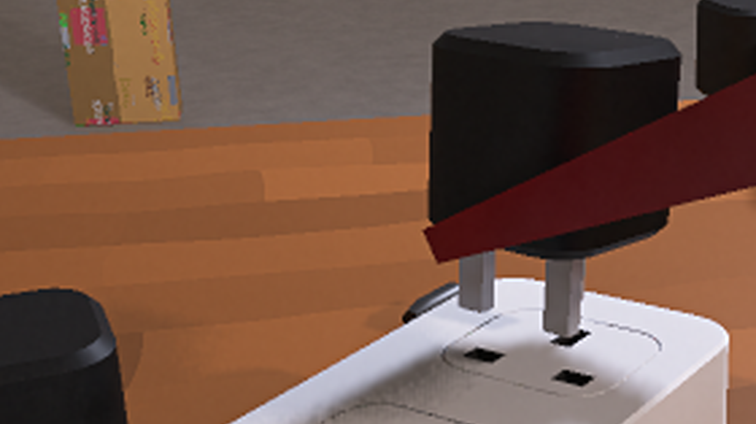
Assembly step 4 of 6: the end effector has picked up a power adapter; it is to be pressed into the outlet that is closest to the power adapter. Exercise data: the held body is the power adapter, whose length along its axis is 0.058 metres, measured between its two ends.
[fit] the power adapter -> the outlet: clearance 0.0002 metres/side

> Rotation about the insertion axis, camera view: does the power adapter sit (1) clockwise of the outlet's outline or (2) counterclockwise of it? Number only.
1
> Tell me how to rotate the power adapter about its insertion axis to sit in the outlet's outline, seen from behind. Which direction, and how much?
Counterclockwise, 4 degrees
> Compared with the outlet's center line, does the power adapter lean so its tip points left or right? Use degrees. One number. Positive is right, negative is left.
-4
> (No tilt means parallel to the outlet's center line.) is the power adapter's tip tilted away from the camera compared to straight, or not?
no
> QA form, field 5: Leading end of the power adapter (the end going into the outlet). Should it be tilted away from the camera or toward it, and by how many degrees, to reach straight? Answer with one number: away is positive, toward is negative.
5°
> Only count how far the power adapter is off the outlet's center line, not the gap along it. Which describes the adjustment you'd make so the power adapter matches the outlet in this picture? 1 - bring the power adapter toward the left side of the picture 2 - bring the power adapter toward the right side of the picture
2
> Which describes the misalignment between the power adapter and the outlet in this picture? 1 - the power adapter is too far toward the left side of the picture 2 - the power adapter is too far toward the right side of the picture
1
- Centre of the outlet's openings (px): (552, 349)
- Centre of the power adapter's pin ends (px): (544, 310)
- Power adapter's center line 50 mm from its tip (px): (557, 73)
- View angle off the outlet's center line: 65°
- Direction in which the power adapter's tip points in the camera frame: [-0.06, 0.95, 0.30]
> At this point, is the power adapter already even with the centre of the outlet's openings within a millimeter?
No
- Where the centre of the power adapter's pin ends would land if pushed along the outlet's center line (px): (545, 348)
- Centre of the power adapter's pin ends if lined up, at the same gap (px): (551, 312)
